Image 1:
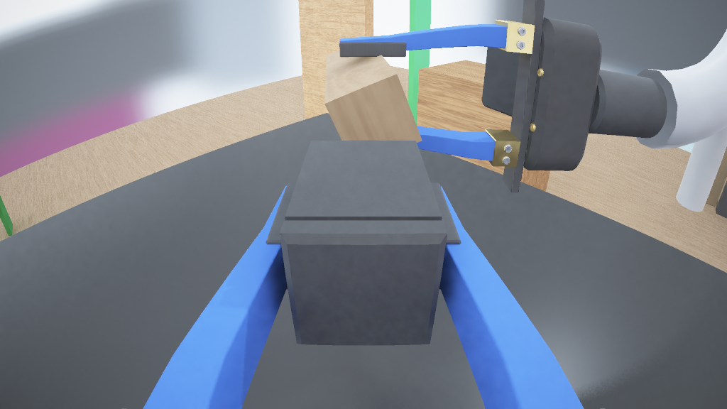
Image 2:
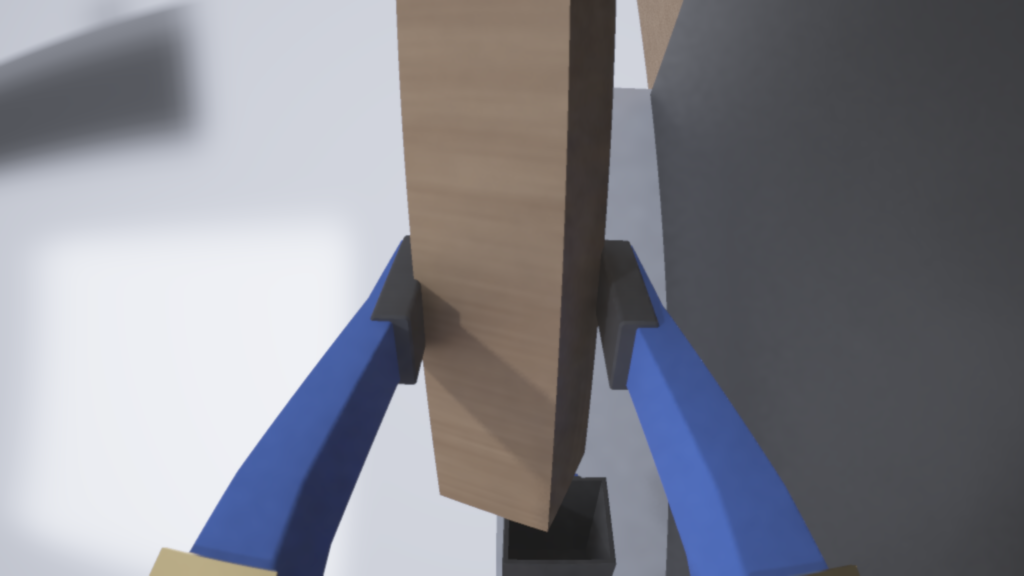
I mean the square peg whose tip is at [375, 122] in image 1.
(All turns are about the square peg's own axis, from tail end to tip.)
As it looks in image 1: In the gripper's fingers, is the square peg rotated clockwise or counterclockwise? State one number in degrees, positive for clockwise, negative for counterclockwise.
-22
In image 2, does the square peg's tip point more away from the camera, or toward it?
away
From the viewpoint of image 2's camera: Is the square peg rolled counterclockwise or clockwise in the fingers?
clockwise
